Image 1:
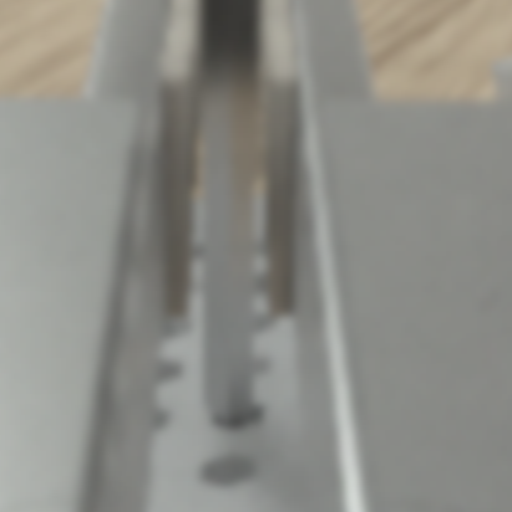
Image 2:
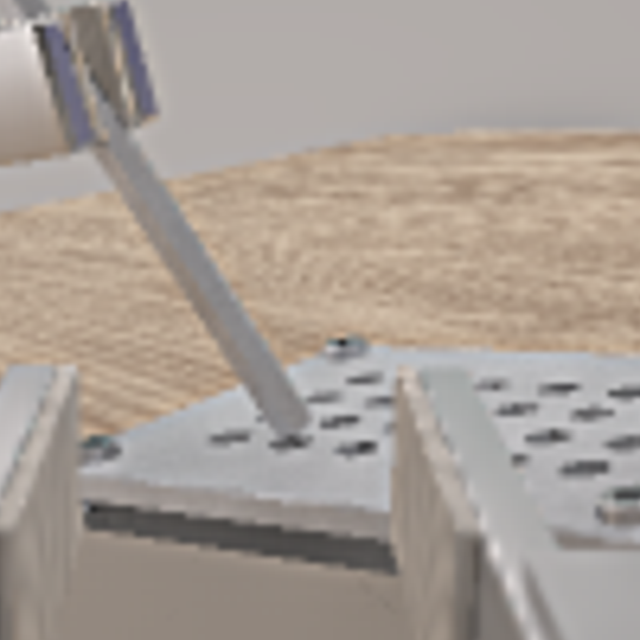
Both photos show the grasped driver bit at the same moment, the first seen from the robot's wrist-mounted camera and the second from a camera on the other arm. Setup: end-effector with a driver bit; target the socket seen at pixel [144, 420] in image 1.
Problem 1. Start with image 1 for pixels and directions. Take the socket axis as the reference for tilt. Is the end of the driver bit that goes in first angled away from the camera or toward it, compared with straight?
away
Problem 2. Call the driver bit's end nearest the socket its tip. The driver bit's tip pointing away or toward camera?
away
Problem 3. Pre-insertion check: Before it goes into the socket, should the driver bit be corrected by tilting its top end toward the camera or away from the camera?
Its top end should be tilted 26.6° away from the camera.
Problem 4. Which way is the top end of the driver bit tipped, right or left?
It's tipped right.
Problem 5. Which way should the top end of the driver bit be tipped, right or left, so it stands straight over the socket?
It should be tipped left.
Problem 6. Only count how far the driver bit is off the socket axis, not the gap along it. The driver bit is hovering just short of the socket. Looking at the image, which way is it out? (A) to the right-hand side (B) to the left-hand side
A
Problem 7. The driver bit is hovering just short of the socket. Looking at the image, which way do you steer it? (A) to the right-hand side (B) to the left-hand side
B
